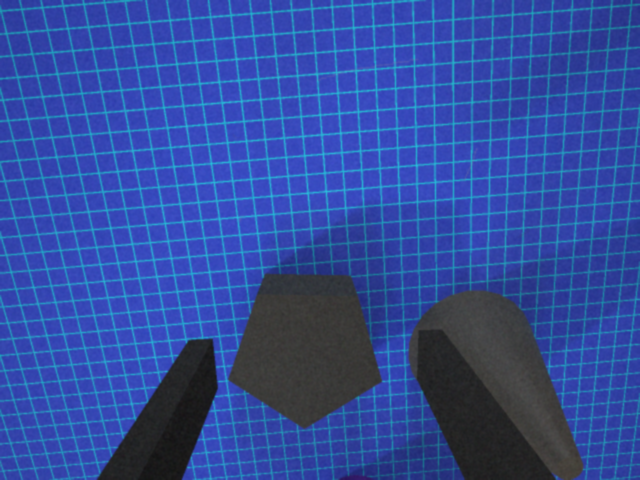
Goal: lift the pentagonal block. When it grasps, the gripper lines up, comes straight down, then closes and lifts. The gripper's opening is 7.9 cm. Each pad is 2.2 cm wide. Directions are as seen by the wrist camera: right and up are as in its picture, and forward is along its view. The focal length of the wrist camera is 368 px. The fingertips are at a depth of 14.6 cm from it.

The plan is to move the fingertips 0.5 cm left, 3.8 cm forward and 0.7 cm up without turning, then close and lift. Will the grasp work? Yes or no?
No

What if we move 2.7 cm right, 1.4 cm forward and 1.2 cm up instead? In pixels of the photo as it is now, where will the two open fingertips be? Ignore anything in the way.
(288, 322) and (470, 315)

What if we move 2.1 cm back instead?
(199, 381) and (432, 371)
